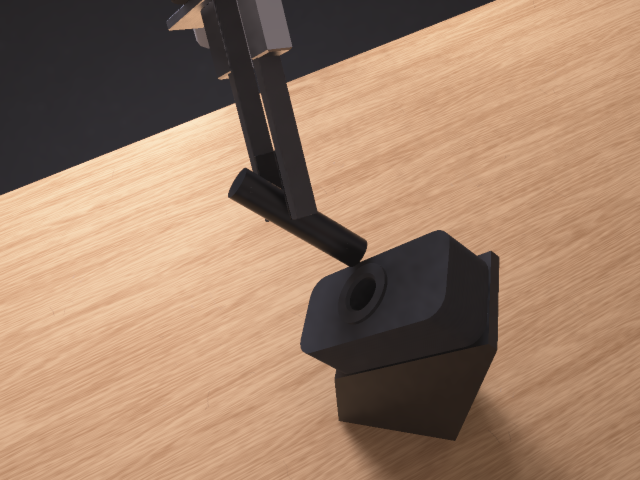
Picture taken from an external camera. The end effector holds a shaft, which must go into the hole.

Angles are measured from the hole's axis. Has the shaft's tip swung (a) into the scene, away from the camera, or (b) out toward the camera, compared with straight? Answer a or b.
b
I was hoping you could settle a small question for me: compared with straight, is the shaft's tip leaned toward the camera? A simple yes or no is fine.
Yes
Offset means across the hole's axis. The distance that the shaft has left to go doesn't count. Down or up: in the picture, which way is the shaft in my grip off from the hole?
up
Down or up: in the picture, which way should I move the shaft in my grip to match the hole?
down
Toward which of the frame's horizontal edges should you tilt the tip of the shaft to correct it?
Toward the bottom edge
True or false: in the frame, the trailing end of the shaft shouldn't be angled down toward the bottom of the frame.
True
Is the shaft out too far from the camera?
Yes
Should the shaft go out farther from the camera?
No
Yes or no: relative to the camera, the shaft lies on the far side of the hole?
Yes
